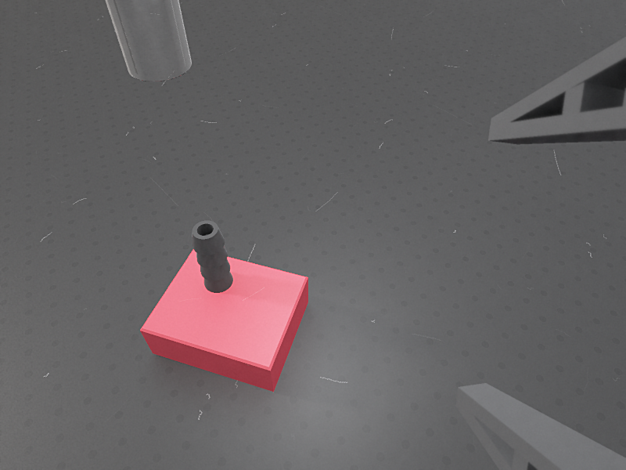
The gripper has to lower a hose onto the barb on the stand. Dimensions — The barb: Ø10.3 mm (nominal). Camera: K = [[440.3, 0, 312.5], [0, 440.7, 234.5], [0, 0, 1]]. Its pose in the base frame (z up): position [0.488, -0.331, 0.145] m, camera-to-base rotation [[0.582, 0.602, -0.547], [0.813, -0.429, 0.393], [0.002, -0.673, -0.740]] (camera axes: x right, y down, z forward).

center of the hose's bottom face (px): (160,67)
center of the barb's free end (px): (205,229)
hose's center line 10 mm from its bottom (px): (148,19)
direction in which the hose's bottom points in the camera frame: [0.00, 0.67, 0.74]
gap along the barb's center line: 53.8 mm
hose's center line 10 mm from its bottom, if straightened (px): (148,19)
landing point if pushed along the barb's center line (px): (204,233)
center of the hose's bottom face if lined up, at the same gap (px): (161,63)
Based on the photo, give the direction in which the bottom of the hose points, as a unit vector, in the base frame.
[0.00, 0.00, -1.00]
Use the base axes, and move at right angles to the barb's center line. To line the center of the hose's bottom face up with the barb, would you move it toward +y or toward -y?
+y
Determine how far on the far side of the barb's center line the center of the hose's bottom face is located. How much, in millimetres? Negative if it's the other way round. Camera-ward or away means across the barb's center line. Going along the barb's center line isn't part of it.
-1.6
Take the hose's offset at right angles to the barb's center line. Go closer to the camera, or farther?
Farther.
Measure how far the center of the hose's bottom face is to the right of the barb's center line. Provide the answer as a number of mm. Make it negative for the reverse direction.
-0.4
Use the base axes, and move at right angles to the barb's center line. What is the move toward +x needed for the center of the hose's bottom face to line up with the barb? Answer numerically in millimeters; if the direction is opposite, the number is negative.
-1.4
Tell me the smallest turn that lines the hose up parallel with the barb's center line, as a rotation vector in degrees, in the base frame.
[0, 0, 0]
